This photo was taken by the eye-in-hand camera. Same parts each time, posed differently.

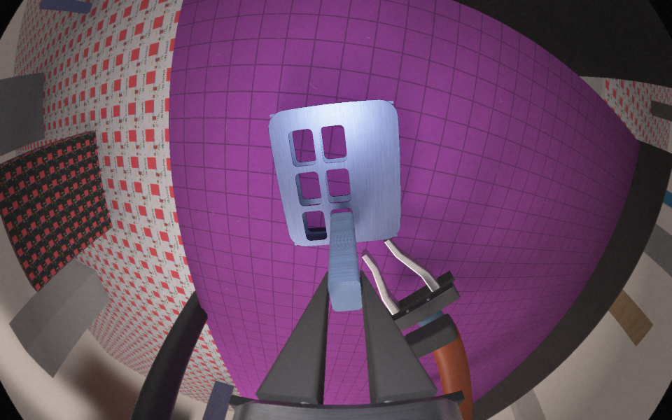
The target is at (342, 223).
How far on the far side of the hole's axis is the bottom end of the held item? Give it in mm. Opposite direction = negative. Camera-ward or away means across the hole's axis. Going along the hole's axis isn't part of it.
-2
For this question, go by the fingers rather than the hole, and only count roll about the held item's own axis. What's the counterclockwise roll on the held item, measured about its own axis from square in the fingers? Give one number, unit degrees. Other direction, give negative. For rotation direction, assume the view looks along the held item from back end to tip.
+5
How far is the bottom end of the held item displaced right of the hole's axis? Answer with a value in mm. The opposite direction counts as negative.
+1
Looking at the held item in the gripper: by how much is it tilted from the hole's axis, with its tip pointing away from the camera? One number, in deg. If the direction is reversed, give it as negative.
-6
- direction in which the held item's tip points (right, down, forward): [0.00, -0.50, 0.86]
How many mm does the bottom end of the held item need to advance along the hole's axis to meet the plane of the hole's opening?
Can't tell exactly at this size: probably 0 to 23 mm. A closer look would settle it.

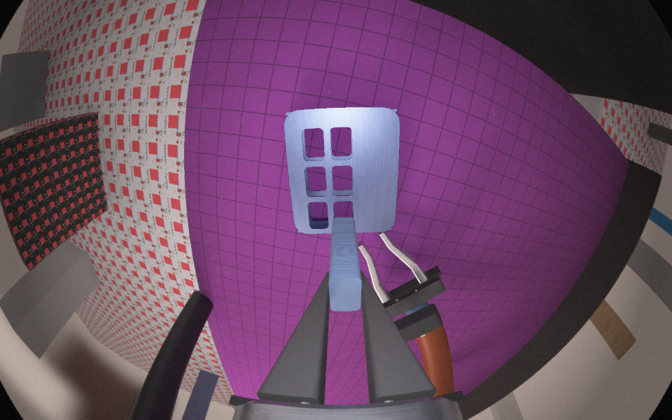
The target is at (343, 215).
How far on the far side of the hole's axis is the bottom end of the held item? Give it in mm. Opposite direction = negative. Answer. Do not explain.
0
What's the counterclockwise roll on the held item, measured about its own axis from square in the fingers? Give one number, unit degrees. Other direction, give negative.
0
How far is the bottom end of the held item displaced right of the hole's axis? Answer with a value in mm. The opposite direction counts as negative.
0
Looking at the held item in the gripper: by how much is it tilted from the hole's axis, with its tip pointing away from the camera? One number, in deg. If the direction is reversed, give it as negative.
0
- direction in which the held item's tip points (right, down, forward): [0.02, -0.42, 0.91]
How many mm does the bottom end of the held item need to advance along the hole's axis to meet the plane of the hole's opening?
Can't tell exactly at this size: probably 24 to 56 mm. A closer look would settle it.

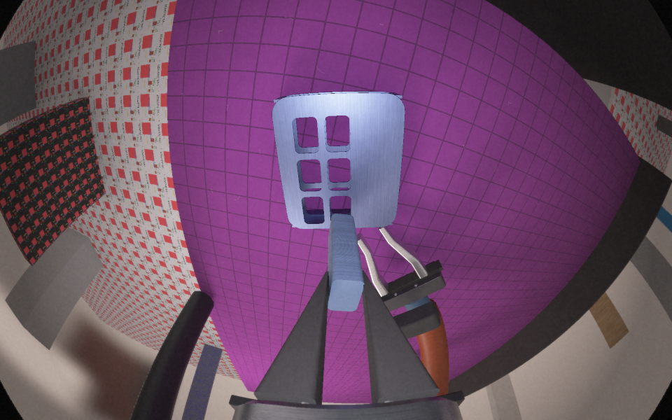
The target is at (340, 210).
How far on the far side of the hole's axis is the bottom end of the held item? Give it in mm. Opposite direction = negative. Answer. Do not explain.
+8
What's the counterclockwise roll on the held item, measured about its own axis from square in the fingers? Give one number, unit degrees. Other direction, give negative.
-10
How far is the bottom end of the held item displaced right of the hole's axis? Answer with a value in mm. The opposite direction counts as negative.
0
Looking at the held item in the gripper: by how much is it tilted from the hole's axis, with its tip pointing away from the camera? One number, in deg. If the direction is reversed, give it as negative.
+4
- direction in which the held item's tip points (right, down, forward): [-0.02, -0.48, 0.88]
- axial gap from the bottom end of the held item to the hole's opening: 27 mm

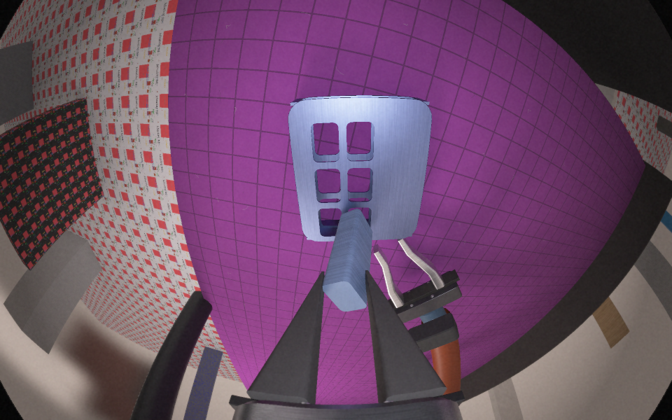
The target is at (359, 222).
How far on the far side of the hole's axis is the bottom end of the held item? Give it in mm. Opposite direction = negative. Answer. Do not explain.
-1
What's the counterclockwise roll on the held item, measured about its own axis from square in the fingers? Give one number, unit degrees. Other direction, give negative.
+27
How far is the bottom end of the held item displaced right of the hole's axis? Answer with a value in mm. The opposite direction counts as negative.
-3
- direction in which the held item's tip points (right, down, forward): [0.16, -0.54, 0.83]
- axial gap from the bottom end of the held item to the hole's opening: 5 mm

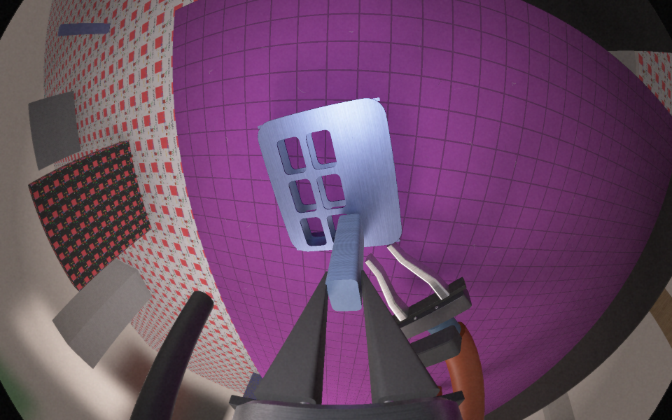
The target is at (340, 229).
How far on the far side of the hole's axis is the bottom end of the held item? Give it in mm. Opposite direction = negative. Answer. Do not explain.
-5
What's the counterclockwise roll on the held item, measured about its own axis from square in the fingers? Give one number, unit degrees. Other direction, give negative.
+8
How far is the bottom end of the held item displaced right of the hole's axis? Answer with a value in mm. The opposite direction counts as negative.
+12
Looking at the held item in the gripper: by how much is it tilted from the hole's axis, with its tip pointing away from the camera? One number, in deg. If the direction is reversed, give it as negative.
-1
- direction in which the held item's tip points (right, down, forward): [0.11, -0.47, 0.87]
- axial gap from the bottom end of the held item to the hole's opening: 2 mm
